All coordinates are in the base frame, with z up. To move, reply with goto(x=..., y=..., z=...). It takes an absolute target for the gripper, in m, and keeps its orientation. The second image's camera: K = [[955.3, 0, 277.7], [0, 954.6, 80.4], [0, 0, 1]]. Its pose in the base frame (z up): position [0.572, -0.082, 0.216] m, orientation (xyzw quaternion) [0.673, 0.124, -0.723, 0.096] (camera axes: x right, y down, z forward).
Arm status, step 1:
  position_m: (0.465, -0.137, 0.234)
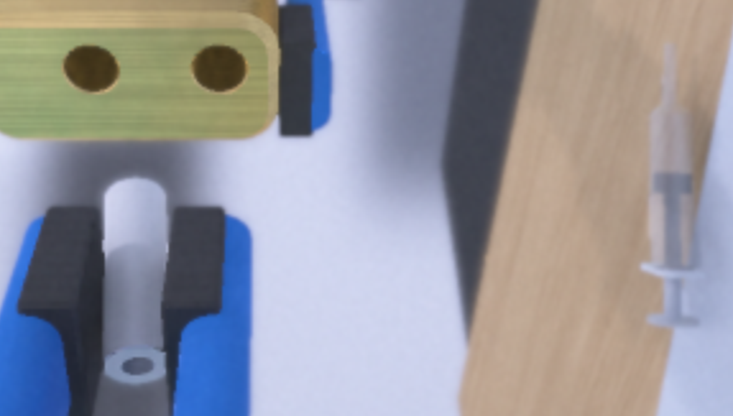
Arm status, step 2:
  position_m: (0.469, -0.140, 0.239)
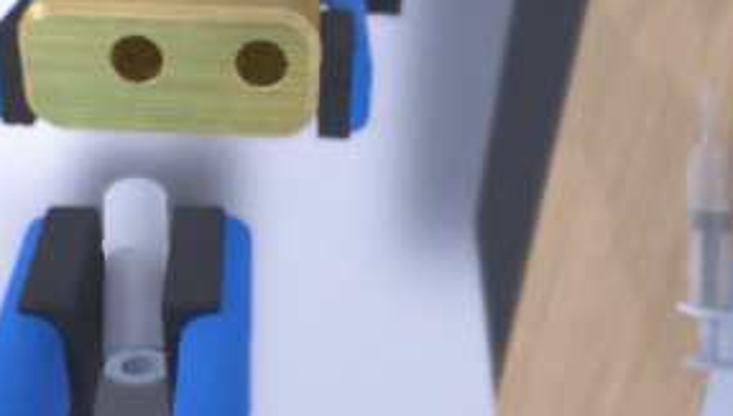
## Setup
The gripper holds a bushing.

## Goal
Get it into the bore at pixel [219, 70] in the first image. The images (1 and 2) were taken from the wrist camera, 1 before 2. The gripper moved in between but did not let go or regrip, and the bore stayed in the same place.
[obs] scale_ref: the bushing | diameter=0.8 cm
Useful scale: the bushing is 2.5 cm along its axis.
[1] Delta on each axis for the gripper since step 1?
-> (0.004, -0.003, 0.005)
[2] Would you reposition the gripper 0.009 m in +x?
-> goto(x=0.478, y=-0.140, z=0.239)
